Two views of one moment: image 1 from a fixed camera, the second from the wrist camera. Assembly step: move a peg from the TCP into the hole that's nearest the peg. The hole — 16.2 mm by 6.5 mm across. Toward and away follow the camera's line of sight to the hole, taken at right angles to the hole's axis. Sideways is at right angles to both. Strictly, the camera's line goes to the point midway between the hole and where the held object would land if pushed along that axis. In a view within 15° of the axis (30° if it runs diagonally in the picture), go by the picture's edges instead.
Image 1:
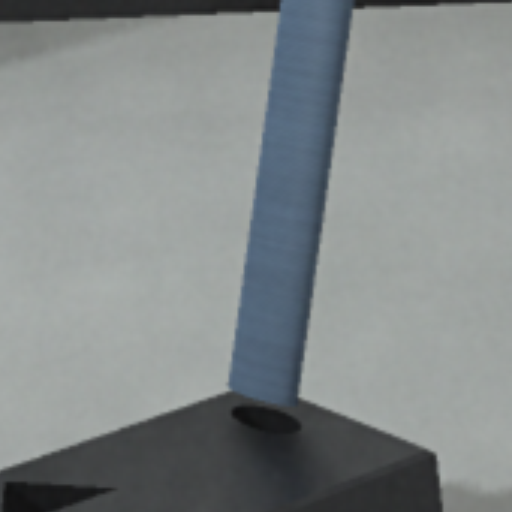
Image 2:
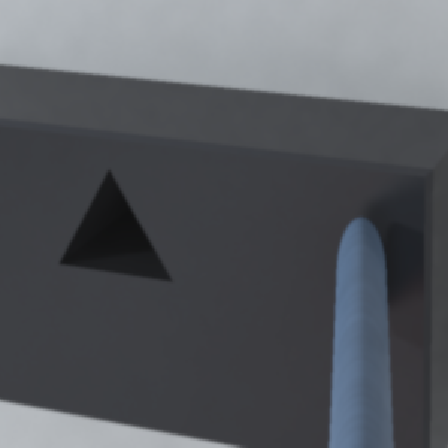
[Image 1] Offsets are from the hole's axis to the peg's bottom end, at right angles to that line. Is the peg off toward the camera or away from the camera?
away from the camera
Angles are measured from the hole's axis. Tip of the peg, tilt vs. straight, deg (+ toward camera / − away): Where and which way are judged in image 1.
11°
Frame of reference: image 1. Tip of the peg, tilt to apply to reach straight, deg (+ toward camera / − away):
-11°
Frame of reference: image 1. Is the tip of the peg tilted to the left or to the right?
The tip is tilted to the left.
